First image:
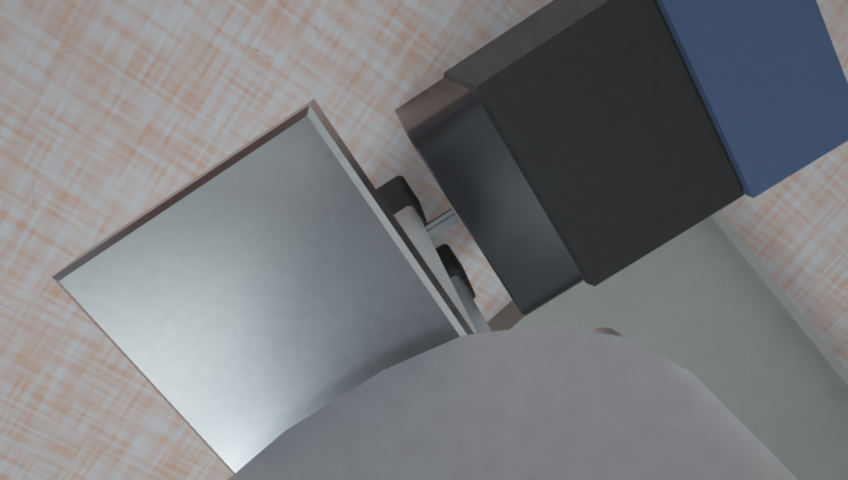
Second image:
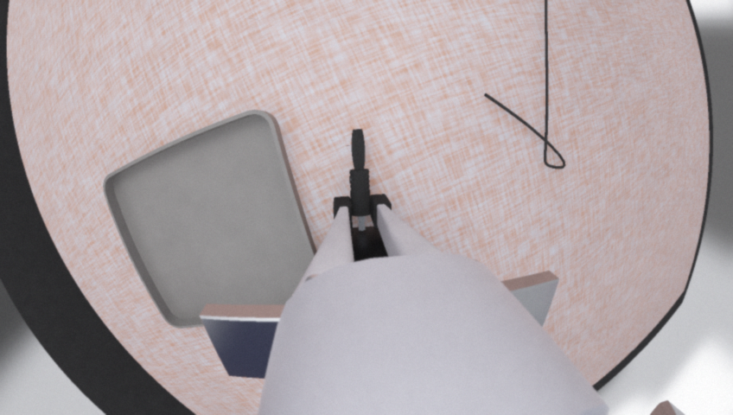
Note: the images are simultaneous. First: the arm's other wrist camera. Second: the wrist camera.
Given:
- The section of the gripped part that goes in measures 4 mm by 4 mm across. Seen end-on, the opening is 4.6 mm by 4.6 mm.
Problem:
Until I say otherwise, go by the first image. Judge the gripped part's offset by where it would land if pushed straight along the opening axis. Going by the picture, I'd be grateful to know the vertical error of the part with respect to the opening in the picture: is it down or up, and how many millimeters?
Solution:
Up, 7.2 mm
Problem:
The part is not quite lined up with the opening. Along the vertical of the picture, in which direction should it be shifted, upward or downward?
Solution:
Downward
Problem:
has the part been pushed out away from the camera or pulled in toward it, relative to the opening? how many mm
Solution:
pulled in toward the camera, 2.5 mm
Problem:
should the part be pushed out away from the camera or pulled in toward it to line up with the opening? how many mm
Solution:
pushed out away from the camera, 2.5 mm
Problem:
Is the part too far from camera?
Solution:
No
